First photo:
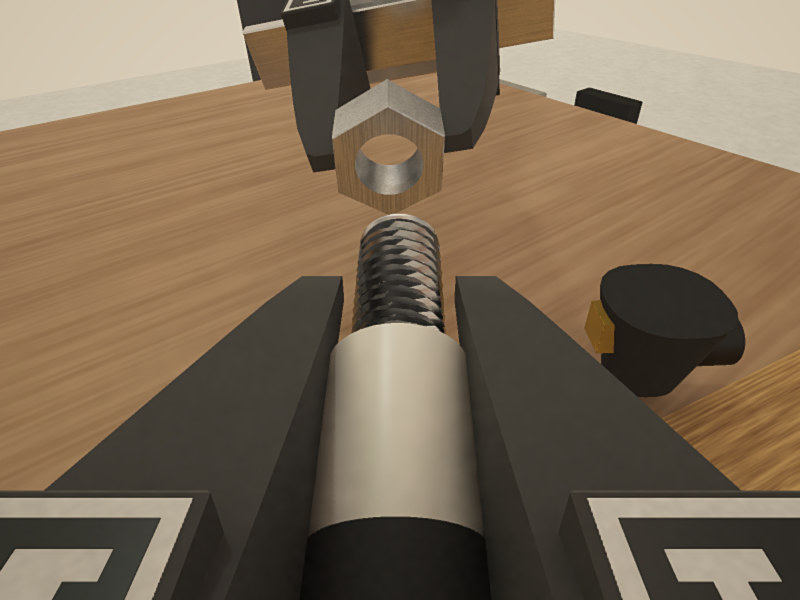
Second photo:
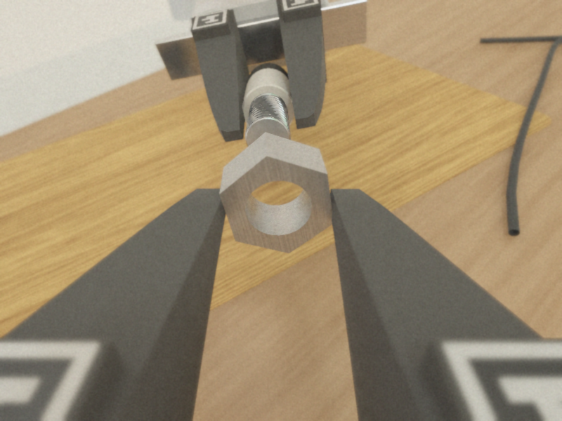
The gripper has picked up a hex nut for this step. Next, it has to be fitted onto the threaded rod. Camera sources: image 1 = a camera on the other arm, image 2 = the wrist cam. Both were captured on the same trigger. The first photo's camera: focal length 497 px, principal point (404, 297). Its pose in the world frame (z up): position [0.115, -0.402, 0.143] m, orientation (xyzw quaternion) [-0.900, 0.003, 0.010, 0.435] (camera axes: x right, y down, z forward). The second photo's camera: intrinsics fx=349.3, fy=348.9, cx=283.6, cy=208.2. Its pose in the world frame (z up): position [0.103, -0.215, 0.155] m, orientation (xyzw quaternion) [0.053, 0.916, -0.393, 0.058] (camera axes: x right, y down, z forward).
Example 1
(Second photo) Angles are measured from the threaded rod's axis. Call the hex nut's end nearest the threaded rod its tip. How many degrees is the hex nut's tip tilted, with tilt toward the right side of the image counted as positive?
-2°
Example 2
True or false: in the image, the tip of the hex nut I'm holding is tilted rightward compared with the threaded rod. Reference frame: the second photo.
False
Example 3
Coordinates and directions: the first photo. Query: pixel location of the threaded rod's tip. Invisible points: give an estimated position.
(399, 243)
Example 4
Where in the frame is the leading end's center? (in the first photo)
(389, 166)
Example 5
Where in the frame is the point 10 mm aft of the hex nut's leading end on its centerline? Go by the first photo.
(388, 144)
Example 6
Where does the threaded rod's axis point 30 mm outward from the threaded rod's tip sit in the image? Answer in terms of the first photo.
(400, 159)
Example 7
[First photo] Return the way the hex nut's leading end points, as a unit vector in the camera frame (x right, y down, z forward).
[0.03, 0.72, -0.69]
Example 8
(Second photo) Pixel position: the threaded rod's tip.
(267, 139)
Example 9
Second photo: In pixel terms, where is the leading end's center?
(276, 181)
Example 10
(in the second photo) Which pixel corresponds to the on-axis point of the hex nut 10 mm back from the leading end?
(278, 201)
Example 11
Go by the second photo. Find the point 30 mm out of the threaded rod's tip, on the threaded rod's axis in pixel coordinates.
(266, 183)
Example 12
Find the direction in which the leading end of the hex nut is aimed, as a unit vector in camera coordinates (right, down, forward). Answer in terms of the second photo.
[-0.06, -0.57, 0.82]
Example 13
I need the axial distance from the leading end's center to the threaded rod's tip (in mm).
28.4
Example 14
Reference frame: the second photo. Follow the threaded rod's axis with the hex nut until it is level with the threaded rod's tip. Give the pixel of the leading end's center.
(275, 140)
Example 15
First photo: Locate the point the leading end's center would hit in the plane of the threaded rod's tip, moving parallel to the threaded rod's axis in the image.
(386, 246)
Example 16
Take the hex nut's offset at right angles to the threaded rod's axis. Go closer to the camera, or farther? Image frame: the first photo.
Closer.
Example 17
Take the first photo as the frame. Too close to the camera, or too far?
Too far.
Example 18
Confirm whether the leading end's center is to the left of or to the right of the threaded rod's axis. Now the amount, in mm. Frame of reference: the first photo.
2.6 mm left
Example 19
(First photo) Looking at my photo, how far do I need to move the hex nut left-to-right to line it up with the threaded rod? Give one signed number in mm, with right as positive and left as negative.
+2.6 mm
